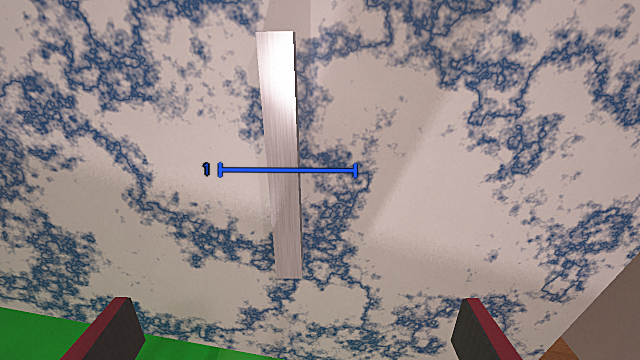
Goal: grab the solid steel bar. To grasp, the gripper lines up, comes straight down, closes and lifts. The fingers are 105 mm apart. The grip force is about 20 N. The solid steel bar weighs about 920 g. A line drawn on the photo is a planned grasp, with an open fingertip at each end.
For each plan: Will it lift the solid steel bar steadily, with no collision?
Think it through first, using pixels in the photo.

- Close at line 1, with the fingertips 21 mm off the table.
Open fingertips: [220, 169] and [355, 170]
Way in: clear.
The fingers overlap it by 4 mm from their tips.
Width at the pads: 23 mm
Once gripped, the pads press on it head-on.
Weight: about 920 g
Center of mass: [284, 171], 6 mm horizontally from the middle of where it's gripped
The pads can hold that.
Answer: Yes.
